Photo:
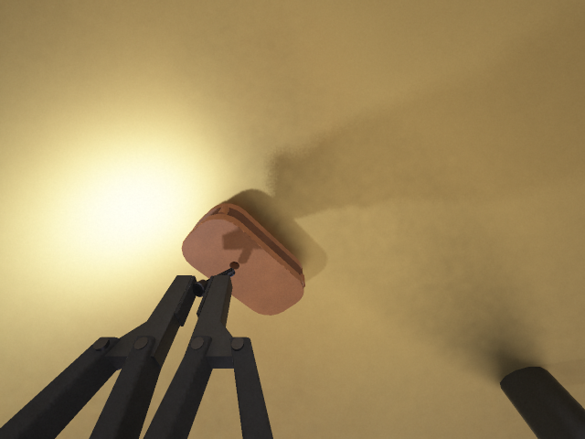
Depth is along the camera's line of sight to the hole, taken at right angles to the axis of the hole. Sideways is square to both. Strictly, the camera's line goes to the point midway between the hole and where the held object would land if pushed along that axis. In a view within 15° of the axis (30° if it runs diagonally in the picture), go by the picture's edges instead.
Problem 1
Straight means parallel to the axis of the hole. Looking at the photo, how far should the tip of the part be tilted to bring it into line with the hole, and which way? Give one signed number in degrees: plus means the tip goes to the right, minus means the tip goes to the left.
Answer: -28°

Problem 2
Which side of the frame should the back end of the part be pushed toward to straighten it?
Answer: Right

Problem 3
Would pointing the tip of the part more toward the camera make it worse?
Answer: No

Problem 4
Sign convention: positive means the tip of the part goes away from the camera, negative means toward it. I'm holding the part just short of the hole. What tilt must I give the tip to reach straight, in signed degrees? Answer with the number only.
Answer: -10

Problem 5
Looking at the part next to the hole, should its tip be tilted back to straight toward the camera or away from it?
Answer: Its tip should be tilted back toward the camera.
